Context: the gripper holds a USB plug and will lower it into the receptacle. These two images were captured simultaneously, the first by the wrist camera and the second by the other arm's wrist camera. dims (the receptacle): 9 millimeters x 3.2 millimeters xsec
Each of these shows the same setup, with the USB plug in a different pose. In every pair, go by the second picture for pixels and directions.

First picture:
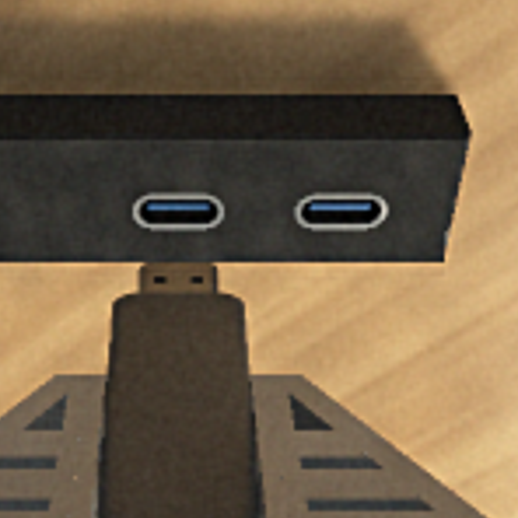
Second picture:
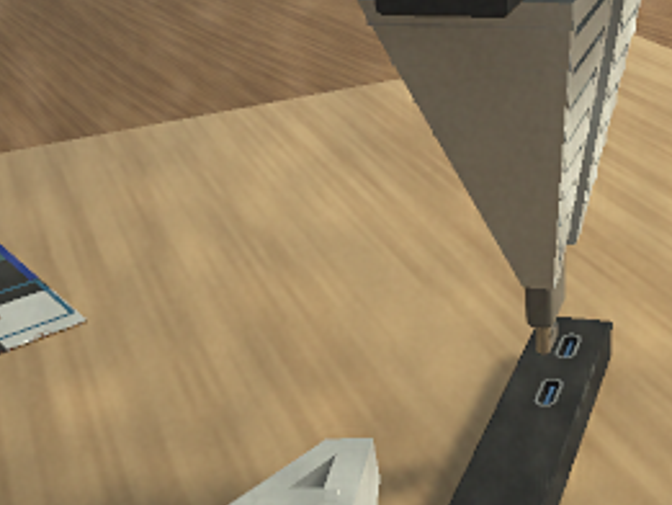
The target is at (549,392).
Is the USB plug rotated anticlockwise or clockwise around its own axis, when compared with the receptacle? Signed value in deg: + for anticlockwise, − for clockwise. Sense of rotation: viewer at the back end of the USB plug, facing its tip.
0
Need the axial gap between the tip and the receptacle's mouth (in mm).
11

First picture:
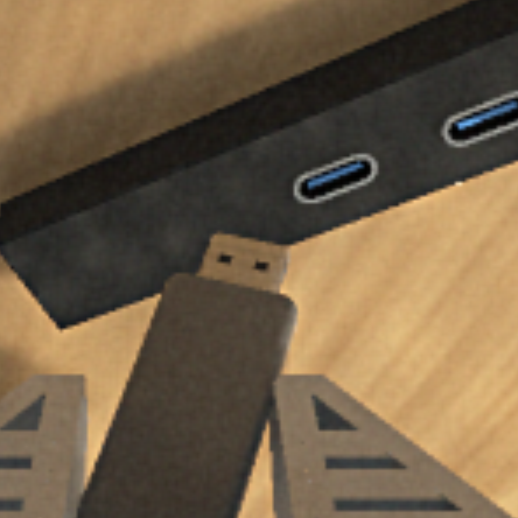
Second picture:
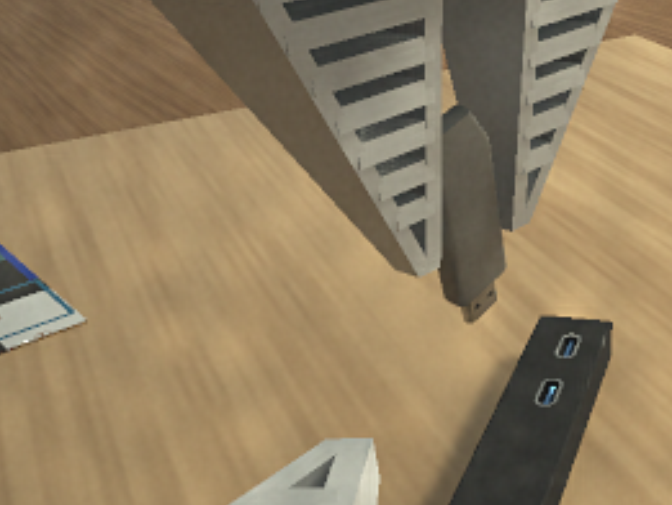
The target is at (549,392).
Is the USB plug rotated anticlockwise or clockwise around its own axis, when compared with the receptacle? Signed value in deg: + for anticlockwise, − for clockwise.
-26
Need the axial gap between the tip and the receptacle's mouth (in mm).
21

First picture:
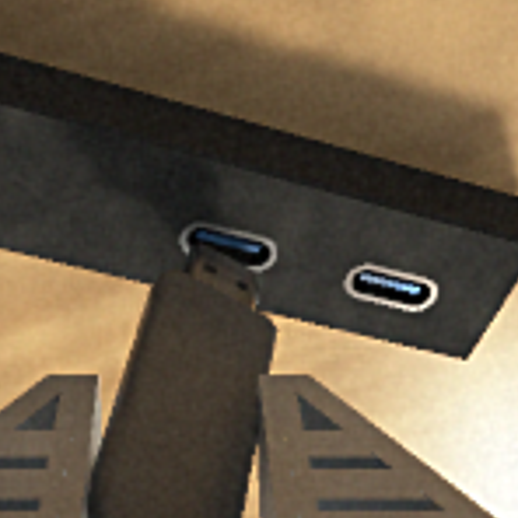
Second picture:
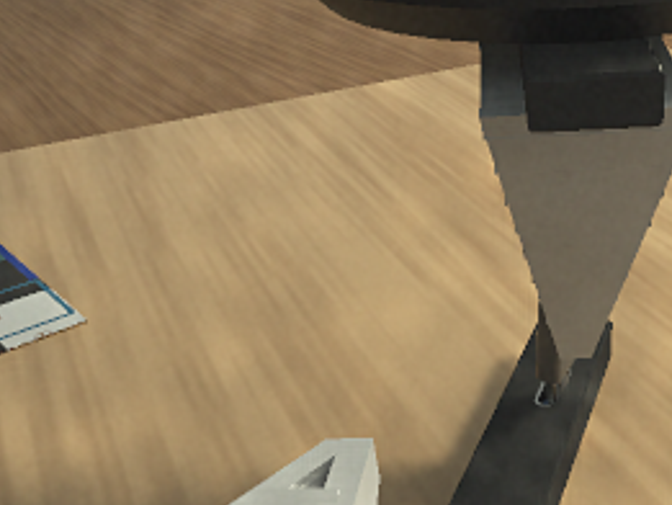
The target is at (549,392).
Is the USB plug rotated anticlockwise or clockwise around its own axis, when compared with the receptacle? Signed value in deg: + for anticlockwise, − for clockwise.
-11
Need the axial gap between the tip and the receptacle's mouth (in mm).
1

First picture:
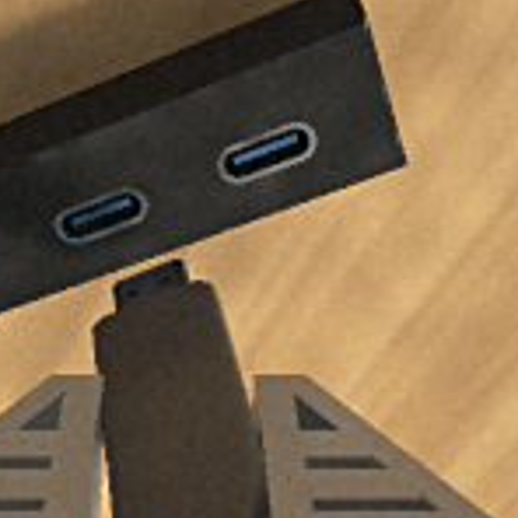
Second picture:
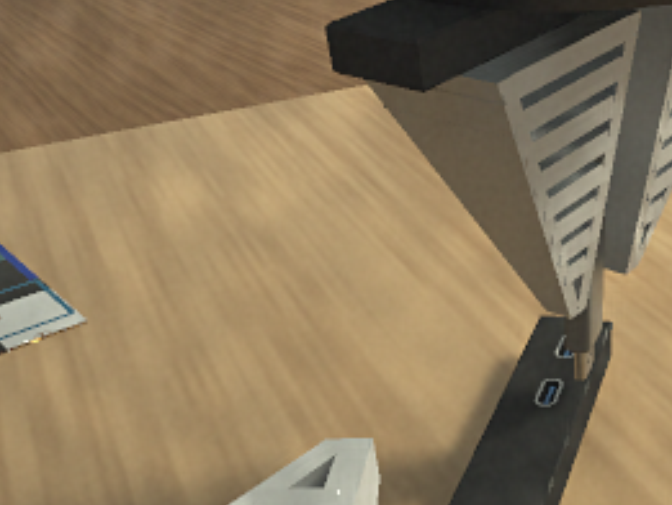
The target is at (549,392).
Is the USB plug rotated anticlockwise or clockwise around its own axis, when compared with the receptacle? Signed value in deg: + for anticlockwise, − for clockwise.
-1
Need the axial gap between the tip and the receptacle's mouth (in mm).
4

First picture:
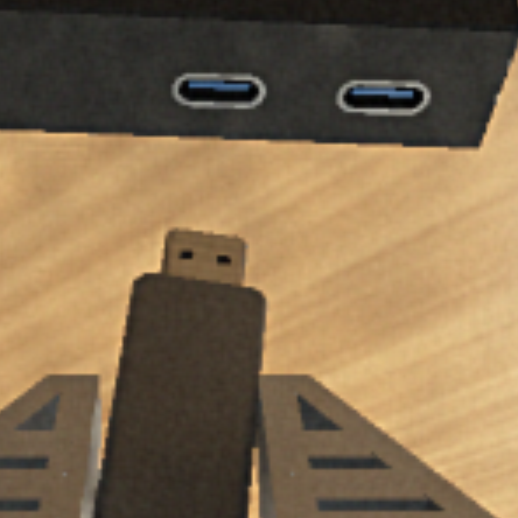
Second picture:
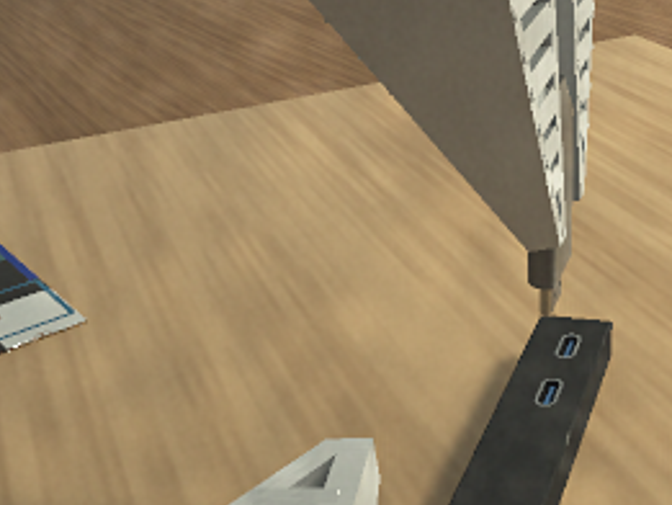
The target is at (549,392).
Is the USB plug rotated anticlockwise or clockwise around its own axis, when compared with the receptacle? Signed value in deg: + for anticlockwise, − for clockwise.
-3
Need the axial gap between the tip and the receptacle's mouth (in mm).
21

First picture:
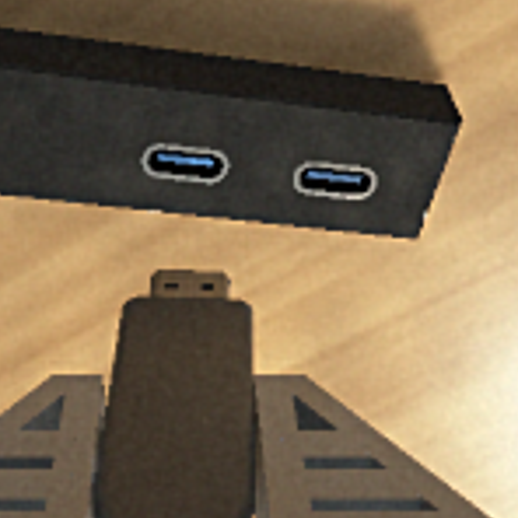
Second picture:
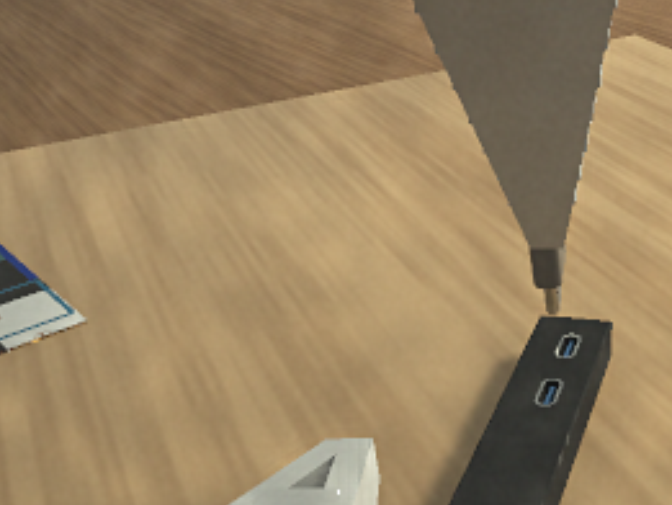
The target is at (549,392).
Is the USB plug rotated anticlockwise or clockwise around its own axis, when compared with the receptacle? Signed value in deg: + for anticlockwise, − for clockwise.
9
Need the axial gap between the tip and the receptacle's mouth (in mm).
20
